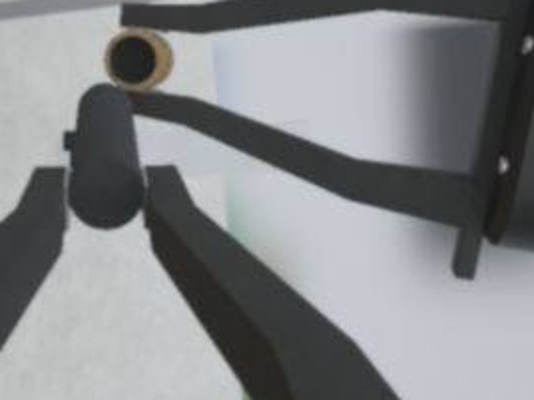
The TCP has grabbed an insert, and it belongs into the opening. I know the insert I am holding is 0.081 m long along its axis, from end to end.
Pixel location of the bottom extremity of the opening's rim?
(132, 83)

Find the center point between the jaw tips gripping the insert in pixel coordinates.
(106, 186)

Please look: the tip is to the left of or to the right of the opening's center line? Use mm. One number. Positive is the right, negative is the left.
-8.5

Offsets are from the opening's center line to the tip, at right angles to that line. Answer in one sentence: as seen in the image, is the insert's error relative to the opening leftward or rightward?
Its error is leftward.

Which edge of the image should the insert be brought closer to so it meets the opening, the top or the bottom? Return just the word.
top

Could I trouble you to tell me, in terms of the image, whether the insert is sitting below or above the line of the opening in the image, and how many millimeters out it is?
Below, 13.5 mm

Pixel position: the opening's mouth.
(132, 60)

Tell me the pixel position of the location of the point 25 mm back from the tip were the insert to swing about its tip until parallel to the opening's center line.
(83, 108)

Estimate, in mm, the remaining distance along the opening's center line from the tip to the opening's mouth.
Hard to tell from nearly end-on: about 0 to 24 mm. A side view would help.

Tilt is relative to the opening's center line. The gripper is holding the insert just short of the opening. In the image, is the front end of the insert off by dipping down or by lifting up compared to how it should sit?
up

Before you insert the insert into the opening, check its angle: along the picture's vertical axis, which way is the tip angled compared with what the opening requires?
Up

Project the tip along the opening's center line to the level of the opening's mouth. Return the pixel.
(107, 103)

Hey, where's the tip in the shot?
(104, 103)

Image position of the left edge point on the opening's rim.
(110, 60)

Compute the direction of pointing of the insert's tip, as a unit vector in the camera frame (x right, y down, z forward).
[-0.06, -0.37, 0.93]

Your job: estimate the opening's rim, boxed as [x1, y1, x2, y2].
[110, 36, 155, 83]
